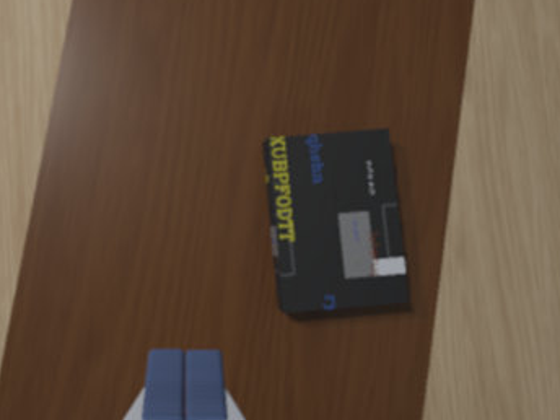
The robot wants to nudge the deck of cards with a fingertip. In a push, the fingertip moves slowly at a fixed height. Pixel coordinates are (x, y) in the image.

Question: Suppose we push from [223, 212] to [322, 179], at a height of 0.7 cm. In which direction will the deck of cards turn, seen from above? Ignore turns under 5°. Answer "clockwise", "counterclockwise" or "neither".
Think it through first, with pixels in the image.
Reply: In the image, it goes mostly right.
The center of mass is at [332, 219].
The push's line passes above the center of mass.
Pushing right, above the center of mass, turns it clockwise.
Answer: clockwise
